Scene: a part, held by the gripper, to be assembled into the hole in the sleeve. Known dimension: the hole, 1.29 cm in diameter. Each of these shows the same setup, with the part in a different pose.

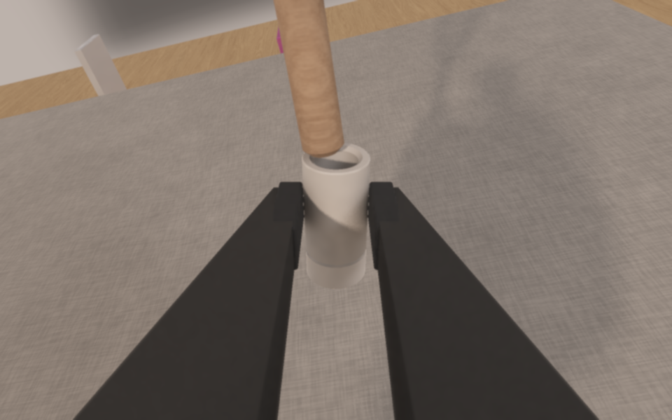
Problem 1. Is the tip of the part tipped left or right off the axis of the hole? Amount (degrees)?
Right, 8°
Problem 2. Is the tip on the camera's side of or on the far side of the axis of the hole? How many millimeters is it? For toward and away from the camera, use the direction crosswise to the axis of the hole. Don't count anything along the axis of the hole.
Far side, 0.1 mm
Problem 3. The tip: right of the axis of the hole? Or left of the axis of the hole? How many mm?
Left, 3.3 mm
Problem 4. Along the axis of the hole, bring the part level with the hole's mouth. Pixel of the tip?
(324, 156)
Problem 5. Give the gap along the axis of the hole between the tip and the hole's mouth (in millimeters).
1.6 mm

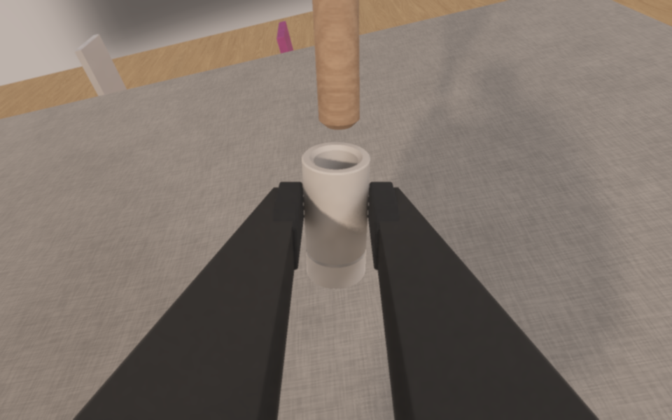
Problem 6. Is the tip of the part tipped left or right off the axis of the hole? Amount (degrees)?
Right, 2°
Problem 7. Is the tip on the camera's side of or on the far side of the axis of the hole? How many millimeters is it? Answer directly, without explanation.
Far side, 8.7 mm
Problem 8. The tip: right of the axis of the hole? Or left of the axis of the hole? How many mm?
Right, 1.0 mm
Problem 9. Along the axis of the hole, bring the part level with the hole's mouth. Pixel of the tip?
(339, 143)
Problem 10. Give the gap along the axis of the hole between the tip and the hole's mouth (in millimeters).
6.0 mm
